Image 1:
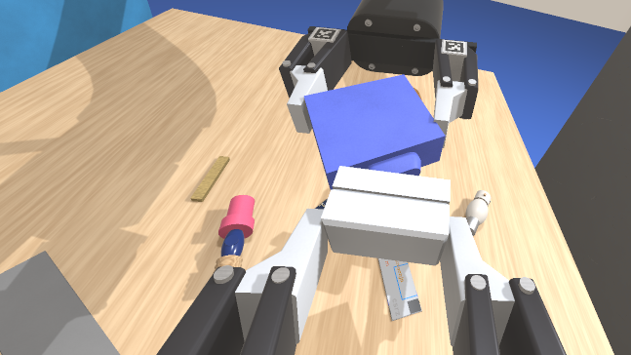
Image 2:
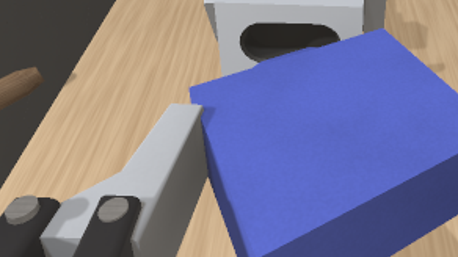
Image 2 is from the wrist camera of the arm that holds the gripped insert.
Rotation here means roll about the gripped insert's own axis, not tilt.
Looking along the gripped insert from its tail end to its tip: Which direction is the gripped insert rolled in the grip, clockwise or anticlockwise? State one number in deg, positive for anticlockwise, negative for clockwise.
3
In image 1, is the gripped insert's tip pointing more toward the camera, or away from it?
Toward
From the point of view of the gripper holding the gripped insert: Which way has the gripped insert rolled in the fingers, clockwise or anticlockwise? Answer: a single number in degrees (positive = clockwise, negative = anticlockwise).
-3
